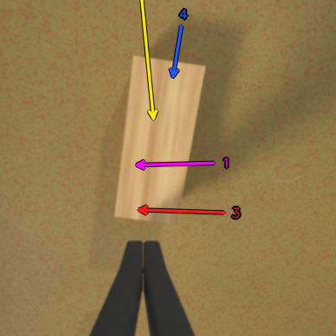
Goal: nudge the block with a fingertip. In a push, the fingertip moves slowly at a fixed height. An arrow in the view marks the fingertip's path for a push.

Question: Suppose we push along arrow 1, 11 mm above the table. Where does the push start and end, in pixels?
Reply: From [213, 163] to [136, 165]

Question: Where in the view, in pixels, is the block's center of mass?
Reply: [155, 143]

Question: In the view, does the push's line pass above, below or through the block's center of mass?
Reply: Below it

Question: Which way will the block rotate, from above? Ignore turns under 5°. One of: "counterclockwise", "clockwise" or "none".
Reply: clockwise
